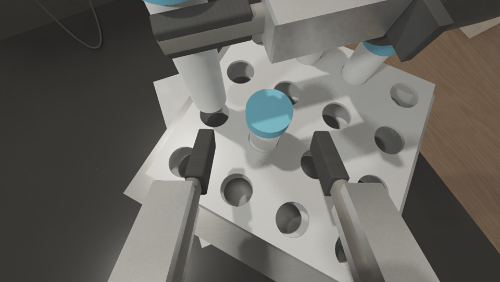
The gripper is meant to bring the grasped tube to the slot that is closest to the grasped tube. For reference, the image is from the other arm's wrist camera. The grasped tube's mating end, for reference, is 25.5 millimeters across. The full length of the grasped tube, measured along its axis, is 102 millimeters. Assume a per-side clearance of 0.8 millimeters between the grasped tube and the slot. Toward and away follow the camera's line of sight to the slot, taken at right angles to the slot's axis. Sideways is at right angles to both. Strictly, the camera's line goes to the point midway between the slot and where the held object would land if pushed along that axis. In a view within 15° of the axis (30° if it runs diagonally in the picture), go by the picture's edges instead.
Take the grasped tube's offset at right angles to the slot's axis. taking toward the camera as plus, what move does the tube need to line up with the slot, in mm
-1.6 mm

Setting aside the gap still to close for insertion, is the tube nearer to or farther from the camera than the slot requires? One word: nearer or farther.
nearer

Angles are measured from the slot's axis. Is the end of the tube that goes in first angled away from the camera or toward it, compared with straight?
toward

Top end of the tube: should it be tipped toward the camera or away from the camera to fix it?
toward
